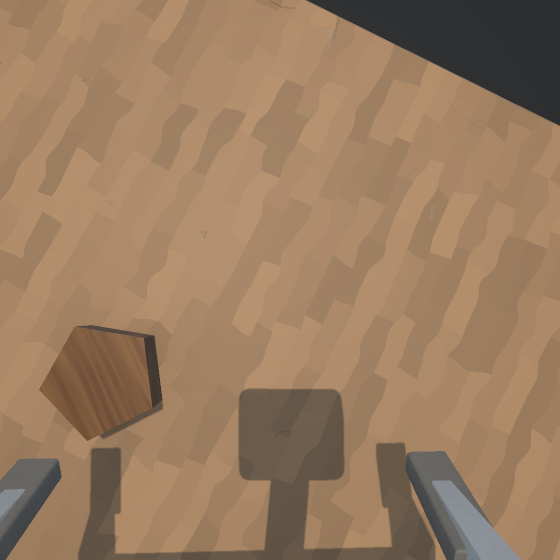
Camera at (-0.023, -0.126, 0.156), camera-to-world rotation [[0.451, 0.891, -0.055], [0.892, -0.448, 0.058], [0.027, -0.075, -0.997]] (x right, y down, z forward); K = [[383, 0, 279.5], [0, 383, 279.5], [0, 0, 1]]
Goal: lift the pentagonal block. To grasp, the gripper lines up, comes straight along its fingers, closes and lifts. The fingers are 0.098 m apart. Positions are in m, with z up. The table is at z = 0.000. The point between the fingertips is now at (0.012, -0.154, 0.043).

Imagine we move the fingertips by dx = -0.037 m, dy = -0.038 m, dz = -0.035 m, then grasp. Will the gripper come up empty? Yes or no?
No

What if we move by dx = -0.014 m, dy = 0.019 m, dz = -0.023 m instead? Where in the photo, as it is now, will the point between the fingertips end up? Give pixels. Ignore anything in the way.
(271, 375)

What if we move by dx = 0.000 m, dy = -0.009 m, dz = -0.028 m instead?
(219, 444)

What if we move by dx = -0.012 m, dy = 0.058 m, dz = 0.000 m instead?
(394, 334)

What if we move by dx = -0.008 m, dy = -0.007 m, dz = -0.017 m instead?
(210, 429)
